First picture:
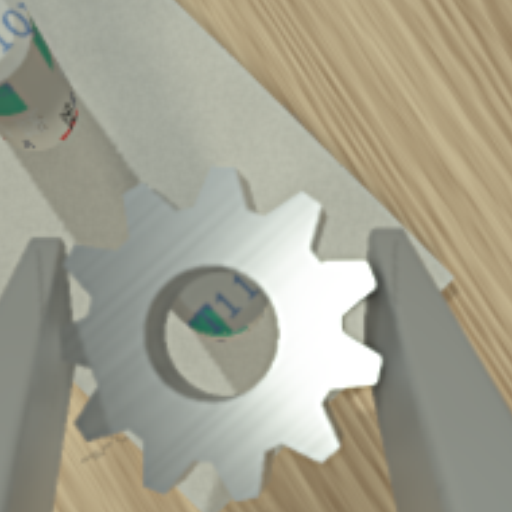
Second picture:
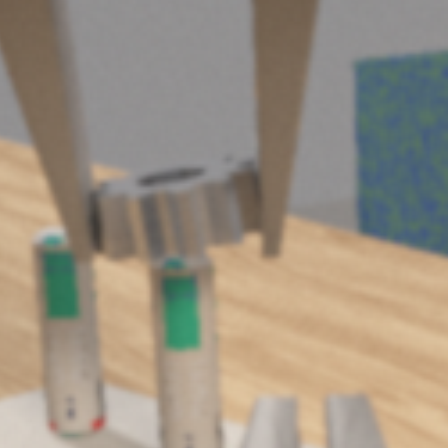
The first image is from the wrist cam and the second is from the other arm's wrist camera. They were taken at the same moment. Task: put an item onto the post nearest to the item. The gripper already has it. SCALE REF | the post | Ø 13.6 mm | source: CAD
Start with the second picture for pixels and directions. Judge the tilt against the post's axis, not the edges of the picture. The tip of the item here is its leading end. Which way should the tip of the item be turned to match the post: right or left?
Left
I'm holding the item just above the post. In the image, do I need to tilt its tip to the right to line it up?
No
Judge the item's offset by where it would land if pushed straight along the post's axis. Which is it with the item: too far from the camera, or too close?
Too close to the camera, 7.0 mm.
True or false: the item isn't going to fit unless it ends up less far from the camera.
False
